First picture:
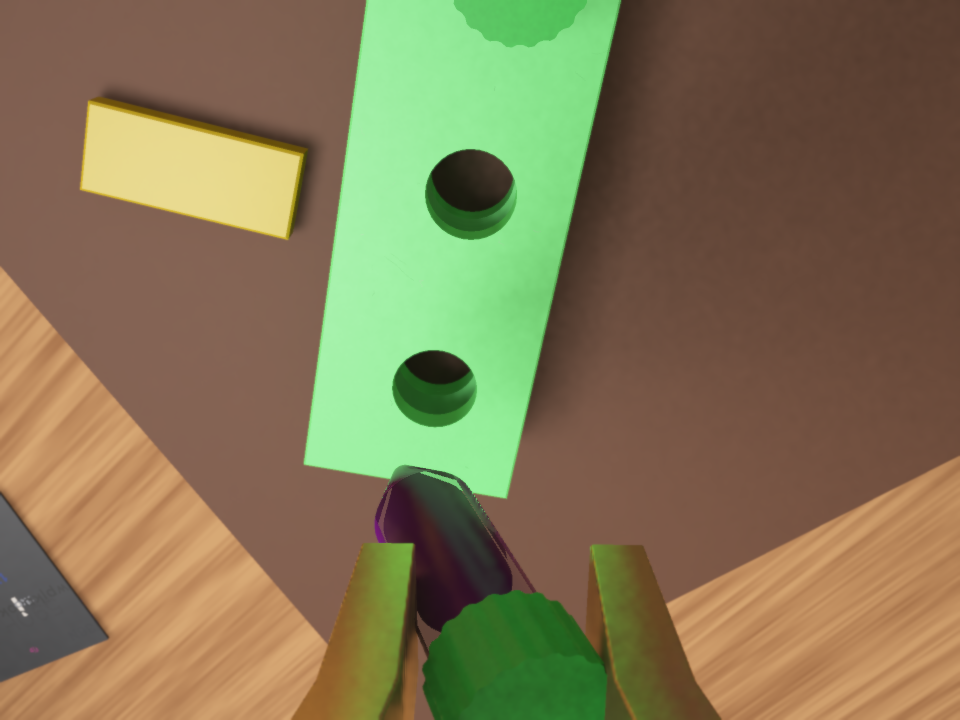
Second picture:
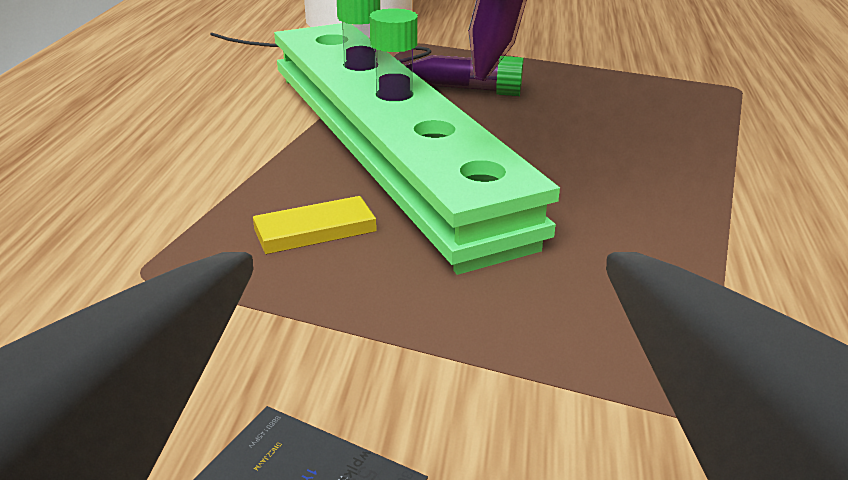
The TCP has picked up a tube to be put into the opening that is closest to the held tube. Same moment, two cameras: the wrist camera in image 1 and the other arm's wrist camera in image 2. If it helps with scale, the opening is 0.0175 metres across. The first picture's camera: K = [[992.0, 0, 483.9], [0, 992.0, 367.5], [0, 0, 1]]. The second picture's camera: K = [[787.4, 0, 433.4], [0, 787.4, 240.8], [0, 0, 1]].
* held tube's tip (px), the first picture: (403, 475)
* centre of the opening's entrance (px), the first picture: (434, 389)
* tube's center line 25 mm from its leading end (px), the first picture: (443, 550)
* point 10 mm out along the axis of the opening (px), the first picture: (432, 410)
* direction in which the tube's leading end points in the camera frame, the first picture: [-0.31, -0.35, 0.88]
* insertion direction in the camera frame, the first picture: [0.00, -0.39, 0.92]
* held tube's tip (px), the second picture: (479, 79)
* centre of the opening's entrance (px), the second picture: (482, 170)
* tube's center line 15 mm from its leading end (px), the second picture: (491, 36)
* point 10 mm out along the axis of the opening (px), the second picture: (484, 147)
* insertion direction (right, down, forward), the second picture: [-0.02, 0.84, 0.54]
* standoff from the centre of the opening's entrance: 37.1 mm
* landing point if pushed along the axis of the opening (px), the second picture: (474, 172)
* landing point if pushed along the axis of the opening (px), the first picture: (417, 386)
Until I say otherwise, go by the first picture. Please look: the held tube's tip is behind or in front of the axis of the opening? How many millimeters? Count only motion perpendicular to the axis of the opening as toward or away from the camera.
0.0 mm
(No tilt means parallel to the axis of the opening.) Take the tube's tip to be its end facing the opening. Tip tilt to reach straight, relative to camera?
4.2° toward the camera.
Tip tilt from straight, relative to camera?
4.2° away from the camera.
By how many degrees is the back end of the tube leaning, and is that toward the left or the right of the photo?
17.7°, toward the right.
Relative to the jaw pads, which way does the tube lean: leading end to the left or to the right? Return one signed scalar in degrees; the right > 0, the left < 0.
-18.1
